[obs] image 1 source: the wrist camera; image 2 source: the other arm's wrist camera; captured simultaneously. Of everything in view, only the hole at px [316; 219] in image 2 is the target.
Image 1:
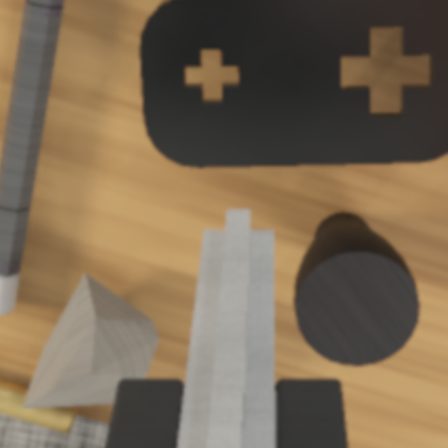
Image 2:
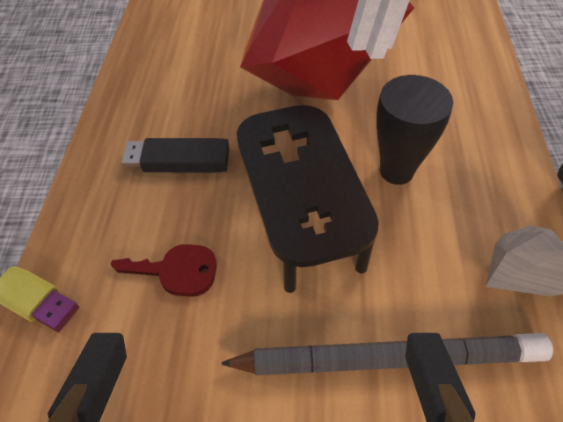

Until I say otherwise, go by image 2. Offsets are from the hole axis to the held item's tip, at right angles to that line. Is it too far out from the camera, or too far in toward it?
Too far out from the camera, 13 mm.

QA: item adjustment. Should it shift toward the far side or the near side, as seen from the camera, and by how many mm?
Near side, 13 mm

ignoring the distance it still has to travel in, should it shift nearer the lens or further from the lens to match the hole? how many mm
nearer the lens, 13 mm

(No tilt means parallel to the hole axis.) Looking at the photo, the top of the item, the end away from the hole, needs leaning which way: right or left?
left

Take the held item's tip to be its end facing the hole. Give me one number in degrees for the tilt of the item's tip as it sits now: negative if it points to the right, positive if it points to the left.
+9°

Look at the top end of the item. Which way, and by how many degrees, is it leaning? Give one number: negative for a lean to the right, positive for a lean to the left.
-9°

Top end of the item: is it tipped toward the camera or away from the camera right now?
away

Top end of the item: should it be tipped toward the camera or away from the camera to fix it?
toward

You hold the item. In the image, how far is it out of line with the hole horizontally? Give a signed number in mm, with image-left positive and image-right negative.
-10 mm

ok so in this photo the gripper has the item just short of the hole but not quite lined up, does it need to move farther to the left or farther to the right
farther to the left

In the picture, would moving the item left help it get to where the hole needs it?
Yes
